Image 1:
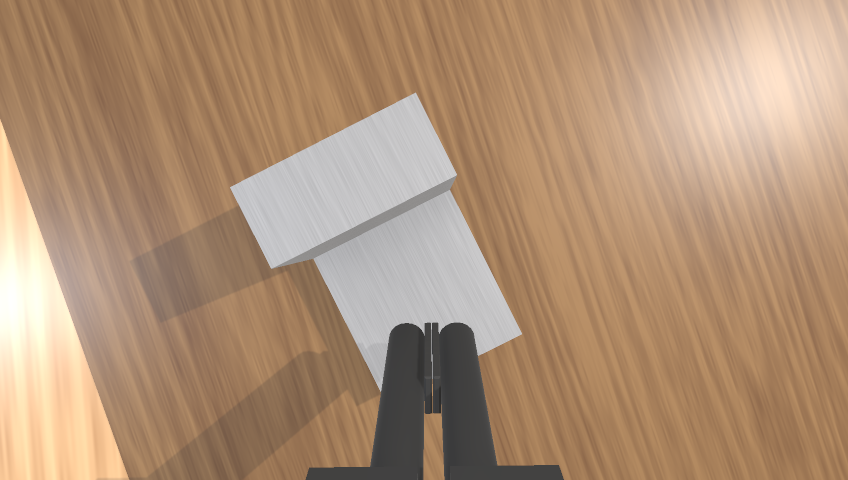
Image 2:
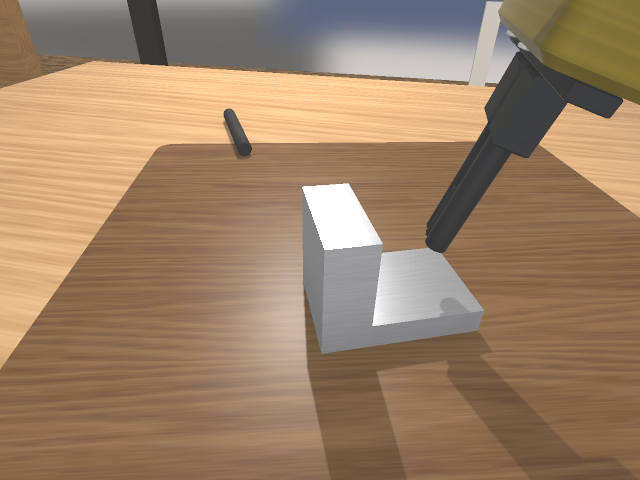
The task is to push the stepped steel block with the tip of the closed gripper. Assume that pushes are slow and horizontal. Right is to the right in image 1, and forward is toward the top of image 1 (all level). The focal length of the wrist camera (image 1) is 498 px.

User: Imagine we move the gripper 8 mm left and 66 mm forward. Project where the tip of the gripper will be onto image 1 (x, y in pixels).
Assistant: [407, 136]

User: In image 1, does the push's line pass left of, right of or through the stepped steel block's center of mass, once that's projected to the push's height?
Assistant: Right of it

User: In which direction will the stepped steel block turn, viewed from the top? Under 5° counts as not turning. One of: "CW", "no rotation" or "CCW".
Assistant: CCW

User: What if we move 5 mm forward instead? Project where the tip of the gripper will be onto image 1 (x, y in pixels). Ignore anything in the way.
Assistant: [431, 321]

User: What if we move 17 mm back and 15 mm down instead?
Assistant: [431, 377]

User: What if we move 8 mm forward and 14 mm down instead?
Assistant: [431, 306]

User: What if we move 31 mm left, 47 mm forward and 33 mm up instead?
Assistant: [311, 186]

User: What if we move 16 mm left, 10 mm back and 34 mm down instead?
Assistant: [390, 345]

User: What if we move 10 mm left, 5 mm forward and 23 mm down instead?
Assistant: [403, 310]
